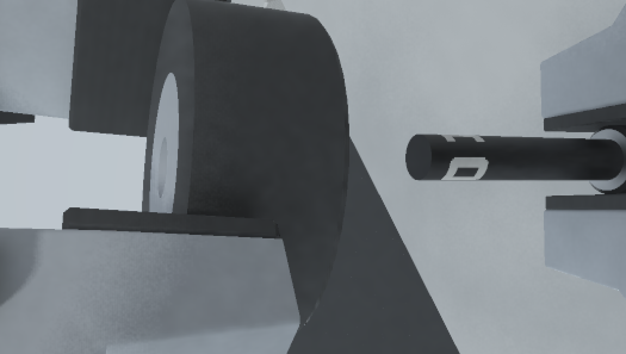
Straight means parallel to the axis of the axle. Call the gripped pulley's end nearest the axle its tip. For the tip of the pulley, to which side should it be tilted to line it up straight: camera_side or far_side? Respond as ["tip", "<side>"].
["tip", "far_side"]

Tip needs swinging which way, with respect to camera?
Away from the camera.

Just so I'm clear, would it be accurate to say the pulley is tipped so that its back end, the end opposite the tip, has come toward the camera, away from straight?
No

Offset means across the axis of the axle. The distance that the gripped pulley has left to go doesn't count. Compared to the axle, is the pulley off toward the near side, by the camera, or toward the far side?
Toward the far side, 2 mm.

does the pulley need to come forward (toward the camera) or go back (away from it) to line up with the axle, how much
forward, 2 mm

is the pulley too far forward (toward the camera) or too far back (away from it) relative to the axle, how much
too far back, 2 mm

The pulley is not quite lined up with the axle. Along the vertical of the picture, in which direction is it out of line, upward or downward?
Downward

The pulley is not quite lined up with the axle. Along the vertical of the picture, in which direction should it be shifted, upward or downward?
Upward

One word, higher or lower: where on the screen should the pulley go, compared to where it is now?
higher

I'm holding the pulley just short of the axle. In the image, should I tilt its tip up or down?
Up
